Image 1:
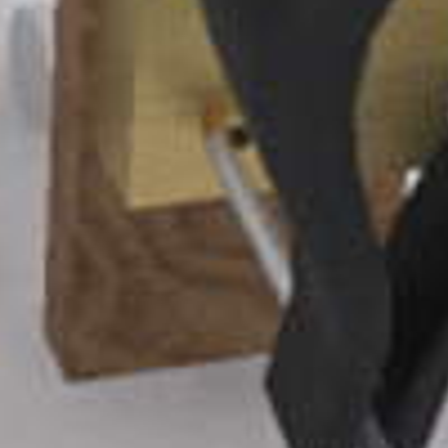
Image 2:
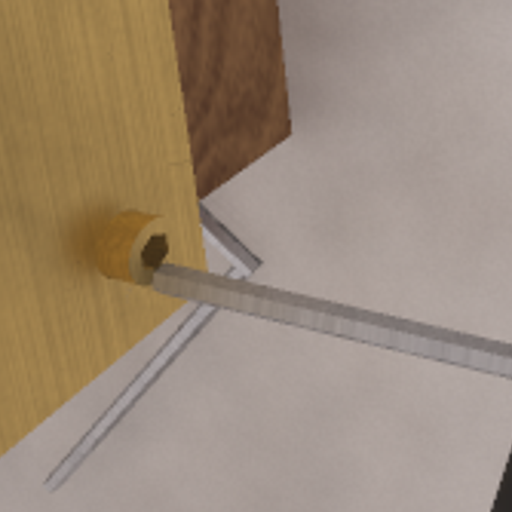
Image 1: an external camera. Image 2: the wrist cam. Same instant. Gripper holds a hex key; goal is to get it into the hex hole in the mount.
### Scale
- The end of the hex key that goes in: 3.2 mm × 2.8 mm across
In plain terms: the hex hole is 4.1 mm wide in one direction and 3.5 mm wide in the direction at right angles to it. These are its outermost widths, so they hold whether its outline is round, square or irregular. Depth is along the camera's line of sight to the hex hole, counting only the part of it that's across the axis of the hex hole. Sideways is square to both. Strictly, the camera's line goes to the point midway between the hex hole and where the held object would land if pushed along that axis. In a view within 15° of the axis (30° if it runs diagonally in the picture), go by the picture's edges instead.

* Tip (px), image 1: (215,141)
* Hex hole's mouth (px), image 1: (238,138)
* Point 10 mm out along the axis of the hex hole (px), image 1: (266,183)
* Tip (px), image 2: (160,277)
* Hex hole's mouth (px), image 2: (155,251)
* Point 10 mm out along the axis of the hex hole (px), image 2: (239,270)
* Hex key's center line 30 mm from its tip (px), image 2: (430,342)
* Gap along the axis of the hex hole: 0 mm
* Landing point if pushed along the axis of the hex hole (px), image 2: (158,276)
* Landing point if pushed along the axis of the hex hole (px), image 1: (215,140)

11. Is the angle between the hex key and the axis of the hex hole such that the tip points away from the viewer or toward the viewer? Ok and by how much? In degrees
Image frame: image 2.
Toward, 3°

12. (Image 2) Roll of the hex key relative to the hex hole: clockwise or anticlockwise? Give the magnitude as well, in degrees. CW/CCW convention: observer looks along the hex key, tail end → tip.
Hard to tell from this view: somewhere between 40° clockwise and 5° clockwise. I'd look again from closer, or from another side.

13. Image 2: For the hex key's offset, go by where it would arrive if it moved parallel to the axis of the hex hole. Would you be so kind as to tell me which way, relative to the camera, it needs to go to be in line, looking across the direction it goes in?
Toward the camera

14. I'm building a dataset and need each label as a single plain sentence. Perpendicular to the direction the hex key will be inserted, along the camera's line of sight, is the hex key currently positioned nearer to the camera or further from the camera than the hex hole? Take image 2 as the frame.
It is positioned further from the camera.
